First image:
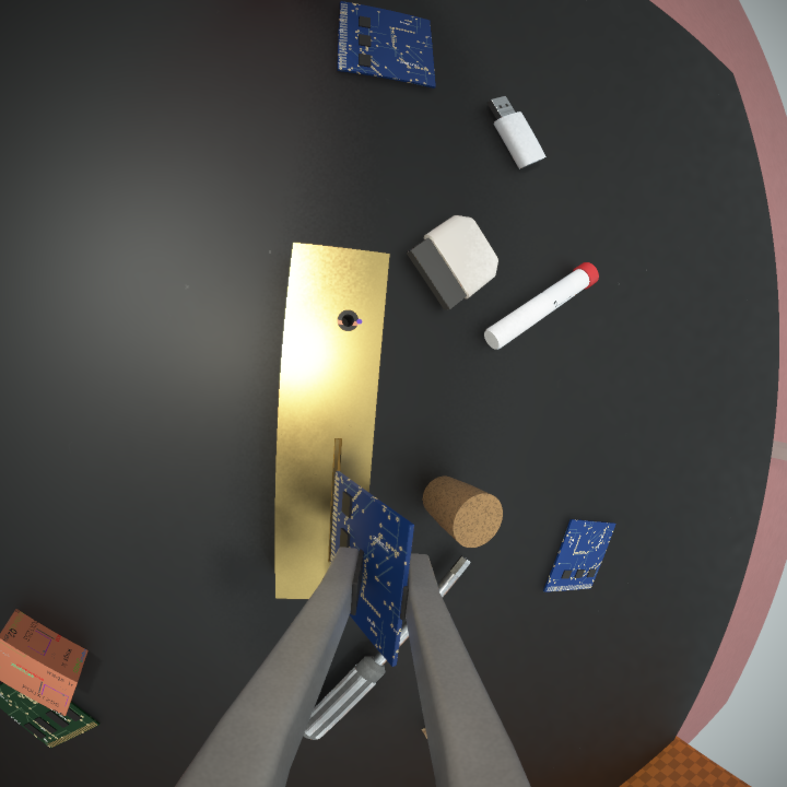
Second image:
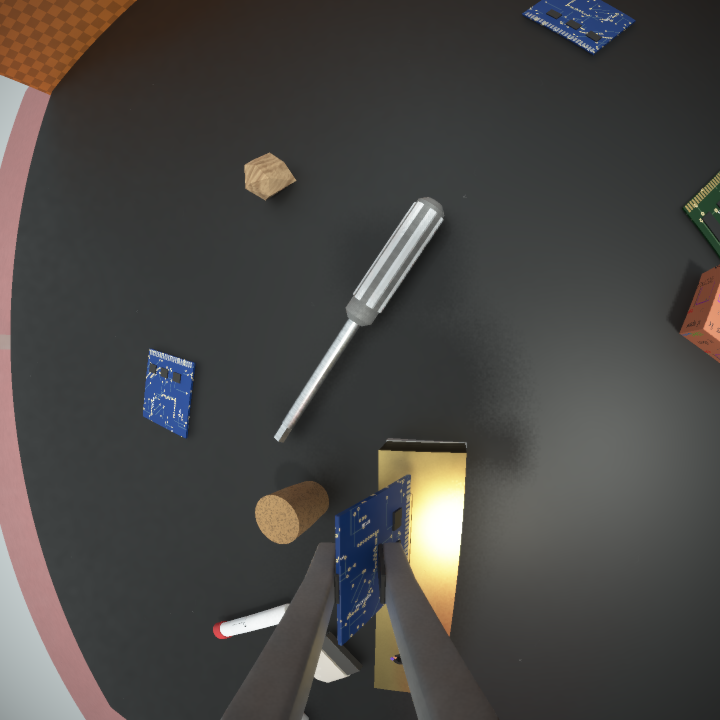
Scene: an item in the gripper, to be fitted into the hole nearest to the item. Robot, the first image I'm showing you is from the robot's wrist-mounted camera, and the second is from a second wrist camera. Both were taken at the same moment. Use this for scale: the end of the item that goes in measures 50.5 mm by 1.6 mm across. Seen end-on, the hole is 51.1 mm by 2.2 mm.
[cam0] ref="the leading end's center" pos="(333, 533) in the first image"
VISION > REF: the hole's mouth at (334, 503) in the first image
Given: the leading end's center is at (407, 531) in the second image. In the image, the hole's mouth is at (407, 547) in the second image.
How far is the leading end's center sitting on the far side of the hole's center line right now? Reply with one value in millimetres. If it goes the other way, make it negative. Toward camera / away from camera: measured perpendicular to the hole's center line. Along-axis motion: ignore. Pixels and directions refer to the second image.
-10.4
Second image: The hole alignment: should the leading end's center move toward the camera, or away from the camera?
Away
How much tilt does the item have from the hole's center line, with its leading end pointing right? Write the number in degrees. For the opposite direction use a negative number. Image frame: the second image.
16
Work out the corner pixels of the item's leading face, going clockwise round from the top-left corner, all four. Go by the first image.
(335, 472), (339, 472), (332, 587), (329, 587)
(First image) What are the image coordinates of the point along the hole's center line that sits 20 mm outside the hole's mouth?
(340, 524)
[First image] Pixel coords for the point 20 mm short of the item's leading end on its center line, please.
(356, 557)
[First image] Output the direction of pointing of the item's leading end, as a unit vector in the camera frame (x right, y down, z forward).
[-0.50, -0.12, 0.86]
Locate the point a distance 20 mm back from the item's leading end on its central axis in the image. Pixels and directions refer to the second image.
(384, 550)
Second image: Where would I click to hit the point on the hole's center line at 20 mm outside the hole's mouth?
(400, 570)
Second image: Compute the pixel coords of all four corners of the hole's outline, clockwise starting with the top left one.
(406, 494), (411, 494), (407, 594), (402, 594)
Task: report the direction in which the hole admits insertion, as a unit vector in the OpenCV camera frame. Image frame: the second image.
[0.25, 0.01, 0.97]
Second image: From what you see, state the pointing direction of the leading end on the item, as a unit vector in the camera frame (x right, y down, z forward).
[0.52, 0.01, 0.86]
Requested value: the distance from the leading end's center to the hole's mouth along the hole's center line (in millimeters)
4.9 mm
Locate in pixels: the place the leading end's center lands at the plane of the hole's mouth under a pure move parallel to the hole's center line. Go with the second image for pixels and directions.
(408, 526)
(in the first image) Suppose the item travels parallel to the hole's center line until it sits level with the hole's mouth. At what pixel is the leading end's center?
(332, 528)
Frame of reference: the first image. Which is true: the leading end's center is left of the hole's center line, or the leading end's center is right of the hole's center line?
Left
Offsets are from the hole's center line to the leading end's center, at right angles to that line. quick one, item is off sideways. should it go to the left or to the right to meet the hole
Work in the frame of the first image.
to the right
